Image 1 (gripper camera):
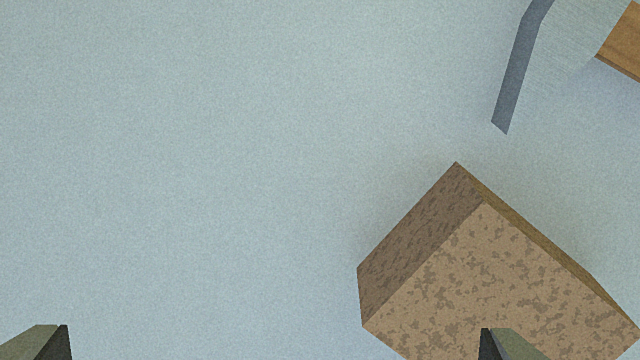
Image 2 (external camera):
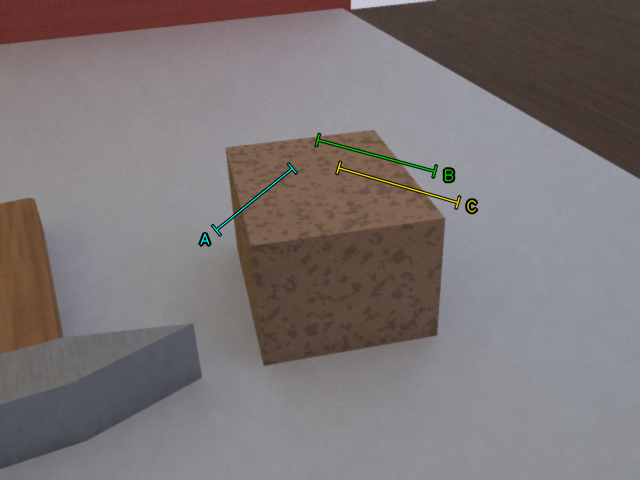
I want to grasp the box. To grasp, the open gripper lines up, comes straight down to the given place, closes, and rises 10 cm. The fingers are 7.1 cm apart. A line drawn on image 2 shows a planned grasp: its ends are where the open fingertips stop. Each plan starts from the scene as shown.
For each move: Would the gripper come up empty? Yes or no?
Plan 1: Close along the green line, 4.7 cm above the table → Yes
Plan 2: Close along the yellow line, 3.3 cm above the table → Yes
